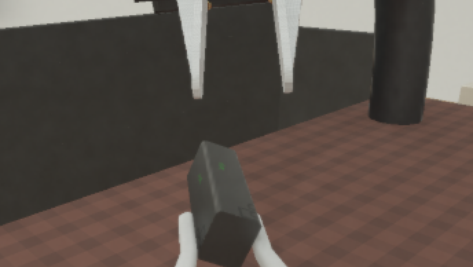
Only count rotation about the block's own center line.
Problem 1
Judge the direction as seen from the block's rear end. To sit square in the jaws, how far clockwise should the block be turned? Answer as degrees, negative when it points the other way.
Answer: -20.7

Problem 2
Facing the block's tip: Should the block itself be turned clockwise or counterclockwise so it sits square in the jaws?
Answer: Clockwise

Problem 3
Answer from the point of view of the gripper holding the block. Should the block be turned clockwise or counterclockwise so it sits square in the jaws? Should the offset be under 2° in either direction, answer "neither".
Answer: Counterclockwise

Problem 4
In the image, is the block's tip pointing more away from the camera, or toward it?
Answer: Away
